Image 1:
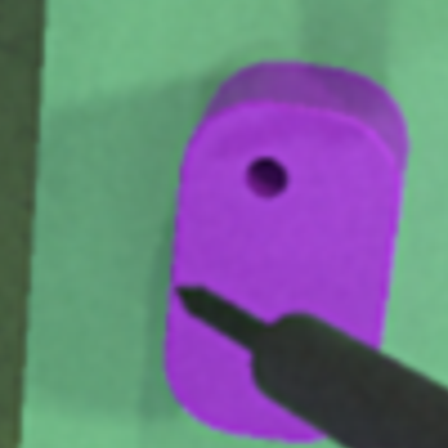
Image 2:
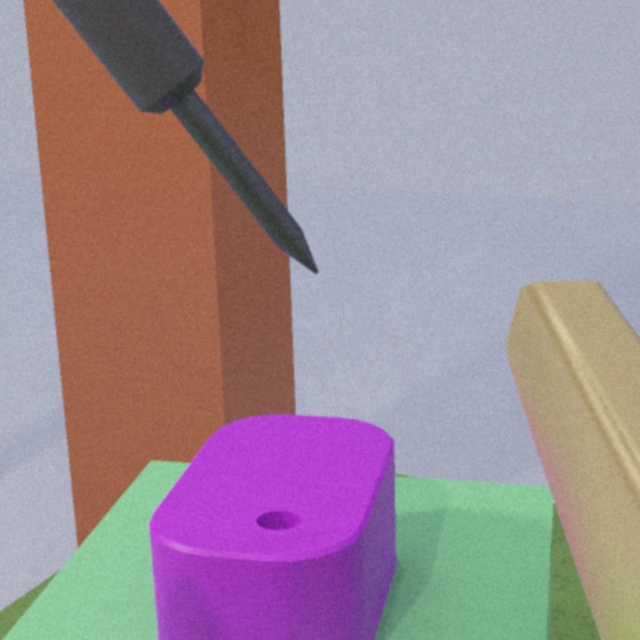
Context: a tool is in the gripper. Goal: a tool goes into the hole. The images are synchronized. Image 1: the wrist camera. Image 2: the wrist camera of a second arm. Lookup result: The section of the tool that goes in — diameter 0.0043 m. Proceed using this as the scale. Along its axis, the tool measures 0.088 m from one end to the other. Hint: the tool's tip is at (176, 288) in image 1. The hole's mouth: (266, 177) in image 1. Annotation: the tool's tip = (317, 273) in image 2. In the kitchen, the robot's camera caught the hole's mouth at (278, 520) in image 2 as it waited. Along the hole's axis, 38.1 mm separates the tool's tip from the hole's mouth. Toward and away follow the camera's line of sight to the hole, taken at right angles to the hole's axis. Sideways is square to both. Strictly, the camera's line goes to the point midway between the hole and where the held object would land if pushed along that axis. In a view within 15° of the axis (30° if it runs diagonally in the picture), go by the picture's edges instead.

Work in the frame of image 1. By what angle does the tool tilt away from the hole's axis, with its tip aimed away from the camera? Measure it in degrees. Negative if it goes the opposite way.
20

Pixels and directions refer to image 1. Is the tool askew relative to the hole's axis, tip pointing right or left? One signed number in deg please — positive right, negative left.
-28

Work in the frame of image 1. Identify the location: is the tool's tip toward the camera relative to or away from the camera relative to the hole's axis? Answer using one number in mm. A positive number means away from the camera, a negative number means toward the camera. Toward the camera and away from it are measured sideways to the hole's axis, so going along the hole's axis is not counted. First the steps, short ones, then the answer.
Image 1: tip at (176, 288), hole at (266, 177)
Image 2: tip at (317, 273), hole at (278, 520)
Let g be the gap along the axis, d the offset away from image 1's camera, and s the offset to the right in image 1
s ≈ -5.6 mm
In image 1 it looks 17.8 mm out along the axis: 0.36 g + 0.93 d + 0.03 s = 17.8
In image 2 it looks 34.8 mm out along the axis: 0.9 g + 0.38 d + 0.22 s = 34.8
Solving: g = 38.1 mm, d = 4.6 mm
Final answer: 4.6

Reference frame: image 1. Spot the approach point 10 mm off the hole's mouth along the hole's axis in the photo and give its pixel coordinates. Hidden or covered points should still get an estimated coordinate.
(257, 200)

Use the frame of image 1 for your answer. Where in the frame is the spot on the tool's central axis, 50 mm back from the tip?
(363, 399)

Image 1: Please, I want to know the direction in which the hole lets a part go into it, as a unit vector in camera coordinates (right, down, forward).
[0.00, -0.37, 0.93]

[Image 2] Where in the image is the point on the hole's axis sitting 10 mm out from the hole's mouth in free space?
(275, 459)

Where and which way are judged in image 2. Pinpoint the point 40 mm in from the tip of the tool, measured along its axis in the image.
(141, 47)

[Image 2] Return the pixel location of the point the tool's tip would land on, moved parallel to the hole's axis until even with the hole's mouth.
(325, 515)

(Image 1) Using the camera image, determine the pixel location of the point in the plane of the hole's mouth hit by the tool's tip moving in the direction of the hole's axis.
(220, 189)
